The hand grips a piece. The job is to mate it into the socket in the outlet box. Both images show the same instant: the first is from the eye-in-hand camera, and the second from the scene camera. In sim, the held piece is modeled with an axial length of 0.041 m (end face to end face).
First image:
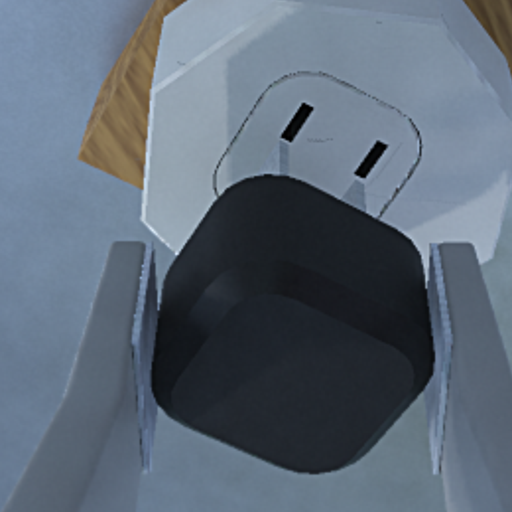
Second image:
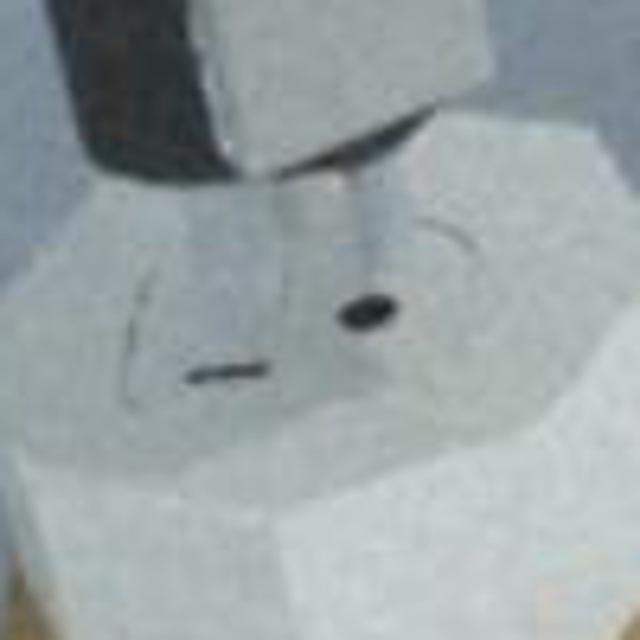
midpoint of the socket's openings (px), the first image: (316, 167)
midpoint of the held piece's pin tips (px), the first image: (292, 202)
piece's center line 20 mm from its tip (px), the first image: (292, 285)
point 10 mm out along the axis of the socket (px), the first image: (317, 204)
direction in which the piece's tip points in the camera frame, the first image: [0.00, -0.59, 0.81]
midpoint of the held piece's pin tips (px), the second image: (320, 264)
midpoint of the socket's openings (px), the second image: (297, 320)
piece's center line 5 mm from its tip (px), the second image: (308, 213)
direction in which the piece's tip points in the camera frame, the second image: [0.26, 0.73, 0.63]
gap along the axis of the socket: 6.6 mm
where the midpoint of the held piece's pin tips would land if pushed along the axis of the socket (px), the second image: (336, 331)
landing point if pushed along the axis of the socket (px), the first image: (292, 177)

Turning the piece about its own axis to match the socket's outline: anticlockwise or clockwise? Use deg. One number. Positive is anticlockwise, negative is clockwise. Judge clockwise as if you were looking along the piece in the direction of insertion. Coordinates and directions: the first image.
1

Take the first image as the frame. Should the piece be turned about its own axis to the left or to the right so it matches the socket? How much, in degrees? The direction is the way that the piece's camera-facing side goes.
1 deg left

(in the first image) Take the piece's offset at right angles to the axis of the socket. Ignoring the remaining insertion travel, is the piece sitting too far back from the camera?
Yes.

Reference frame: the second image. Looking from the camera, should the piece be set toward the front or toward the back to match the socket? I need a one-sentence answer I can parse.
It should be set toward the back.

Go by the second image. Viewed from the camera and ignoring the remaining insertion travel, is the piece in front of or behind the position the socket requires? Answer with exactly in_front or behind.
in_front
